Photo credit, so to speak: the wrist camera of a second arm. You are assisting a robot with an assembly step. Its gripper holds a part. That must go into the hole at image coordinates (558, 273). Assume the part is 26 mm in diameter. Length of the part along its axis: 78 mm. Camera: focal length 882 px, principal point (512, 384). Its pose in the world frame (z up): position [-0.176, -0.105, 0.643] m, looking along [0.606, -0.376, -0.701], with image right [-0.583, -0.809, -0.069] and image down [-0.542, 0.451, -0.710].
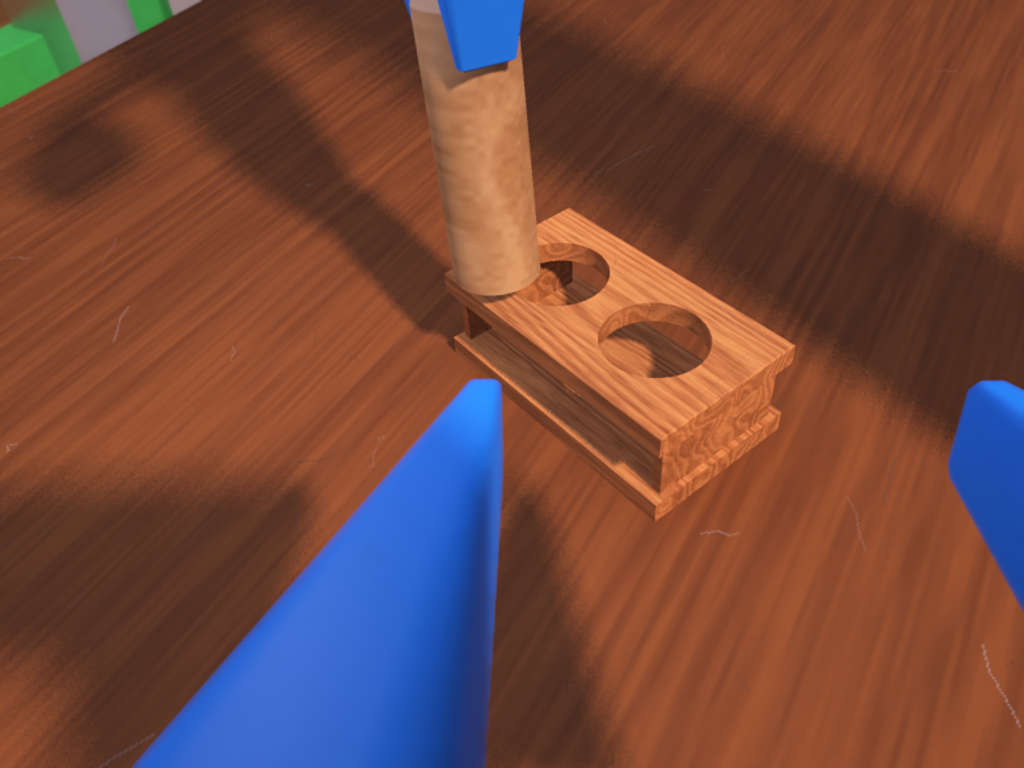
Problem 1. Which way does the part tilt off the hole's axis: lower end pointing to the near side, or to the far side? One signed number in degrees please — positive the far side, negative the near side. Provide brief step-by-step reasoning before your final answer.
If it were straight, the part would be seen about 53° from end-on
It's seen about 58° from end-on
Its upper end leans 58 - 53 = 5° to the far side, so its lower end points to the near side
Final answer: -5
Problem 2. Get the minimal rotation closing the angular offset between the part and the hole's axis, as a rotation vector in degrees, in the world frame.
[-2, -5, 0]
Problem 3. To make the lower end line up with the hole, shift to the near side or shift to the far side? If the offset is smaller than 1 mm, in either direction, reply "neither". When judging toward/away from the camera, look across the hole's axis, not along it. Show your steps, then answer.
Lower end at (496, 271), hole at (558, 273)
Gap along the axis ≈ 6.3 mm
Pushed straight in, it lands at (498, 287)
Its miss has a component of 10.3 px to the near side
Scale that way ≈ 2.03 px/mm
Offset = 10.3 / 2.03 = 5.1 mm
Final answer: far side
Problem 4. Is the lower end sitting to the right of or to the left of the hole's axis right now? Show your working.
Lower end at (496, 271), hole at (558, 273)
Gap along the axis ≈ 6.3 mm
Pushed straight in, it lands at (498, 287)
Its miss has a component of 60.6 px left
Scale that way ≈ 3.28 px/mm
Offset = 60.6 / 3.28 = 18.5 mm
Final answer: left
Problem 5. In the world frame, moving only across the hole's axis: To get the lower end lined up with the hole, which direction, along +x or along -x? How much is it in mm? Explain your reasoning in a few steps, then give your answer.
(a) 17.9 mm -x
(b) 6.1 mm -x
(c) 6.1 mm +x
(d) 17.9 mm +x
Move right ≈ 18.4 mm, along [-0.56, -0.83, 0.00]
Move to the far side ≈ 5.1 mm, along [0.83, -0.56, 0.00]
x: 18.4 × -0.56 + 5.1 × 0.83 = -6.1 mm
Final answer: b
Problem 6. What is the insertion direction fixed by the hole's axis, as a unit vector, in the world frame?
[0.00, 0.00, -1.00]
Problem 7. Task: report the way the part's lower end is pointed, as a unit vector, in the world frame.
[-0.09, 0.03, -1.00]
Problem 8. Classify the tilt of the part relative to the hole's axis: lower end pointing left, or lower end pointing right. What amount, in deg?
1° right
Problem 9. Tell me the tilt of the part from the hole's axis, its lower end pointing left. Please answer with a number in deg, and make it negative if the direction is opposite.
-1
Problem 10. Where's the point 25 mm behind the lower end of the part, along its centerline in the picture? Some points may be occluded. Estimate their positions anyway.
(487, 195)
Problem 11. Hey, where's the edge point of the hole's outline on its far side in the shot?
(555, 242)
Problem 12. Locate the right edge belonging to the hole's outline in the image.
(609, 269)
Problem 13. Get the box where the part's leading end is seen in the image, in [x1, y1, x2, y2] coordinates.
[453, 248, 540, 295]
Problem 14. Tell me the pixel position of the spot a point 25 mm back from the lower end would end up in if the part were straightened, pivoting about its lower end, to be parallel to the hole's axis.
(489, 199)
